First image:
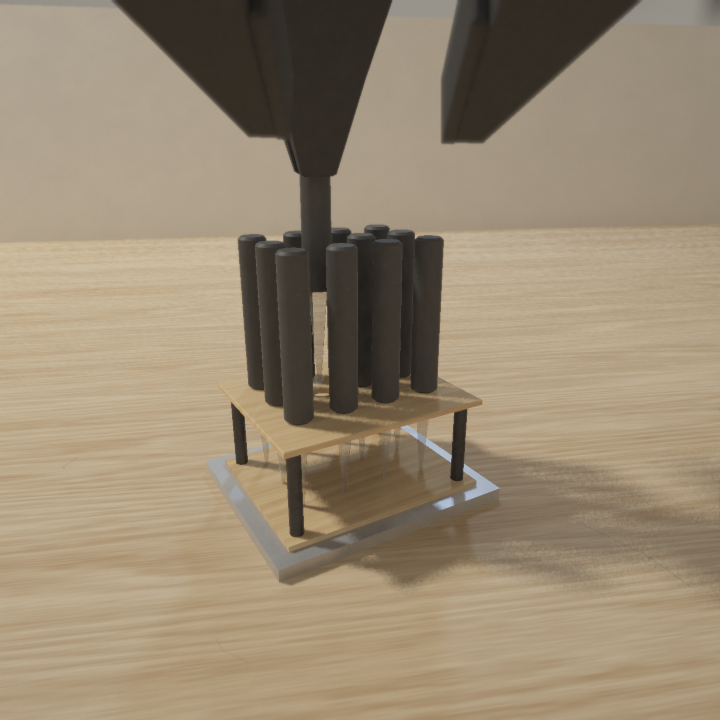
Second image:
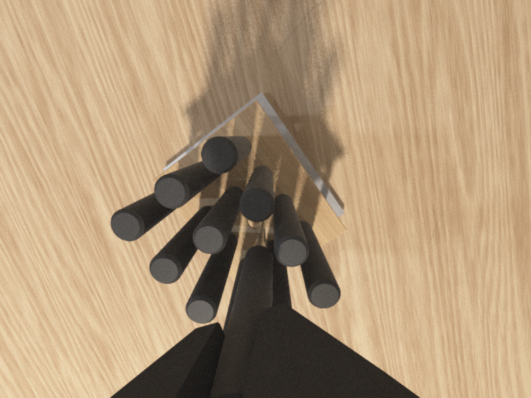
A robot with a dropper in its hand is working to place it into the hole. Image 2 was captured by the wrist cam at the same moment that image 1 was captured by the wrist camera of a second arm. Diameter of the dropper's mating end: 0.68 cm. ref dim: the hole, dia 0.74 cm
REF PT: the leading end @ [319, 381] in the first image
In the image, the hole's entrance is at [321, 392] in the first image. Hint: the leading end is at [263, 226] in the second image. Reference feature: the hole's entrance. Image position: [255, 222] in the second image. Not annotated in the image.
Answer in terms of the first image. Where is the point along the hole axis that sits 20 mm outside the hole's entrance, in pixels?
[320, 342]
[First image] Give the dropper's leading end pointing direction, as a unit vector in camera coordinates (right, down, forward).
[0.00, 0.94, 0.33]
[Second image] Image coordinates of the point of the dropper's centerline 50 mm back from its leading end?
[256, 279]
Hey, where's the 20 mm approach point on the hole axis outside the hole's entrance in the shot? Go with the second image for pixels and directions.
[252, 236]
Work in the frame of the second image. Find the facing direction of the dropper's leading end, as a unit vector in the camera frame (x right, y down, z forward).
[0.05, -0.23, 0.97]
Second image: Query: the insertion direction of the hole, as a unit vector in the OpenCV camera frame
[0.03, -0.23, 0.97]
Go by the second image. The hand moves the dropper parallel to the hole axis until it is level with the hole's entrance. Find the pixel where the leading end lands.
[263, 222]
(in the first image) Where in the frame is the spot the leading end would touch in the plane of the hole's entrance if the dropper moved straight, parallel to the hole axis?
[320, 396]
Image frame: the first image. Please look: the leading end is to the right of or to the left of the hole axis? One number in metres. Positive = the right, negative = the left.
-0.0007
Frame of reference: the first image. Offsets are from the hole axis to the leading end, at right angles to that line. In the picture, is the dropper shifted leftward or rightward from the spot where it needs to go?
It's shifted leftward.
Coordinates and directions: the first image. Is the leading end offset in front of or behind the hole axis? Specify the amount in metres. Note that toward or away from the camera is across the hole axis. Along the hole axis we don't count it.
in front, 0.0043 m
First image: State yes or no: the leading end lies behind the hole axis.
no
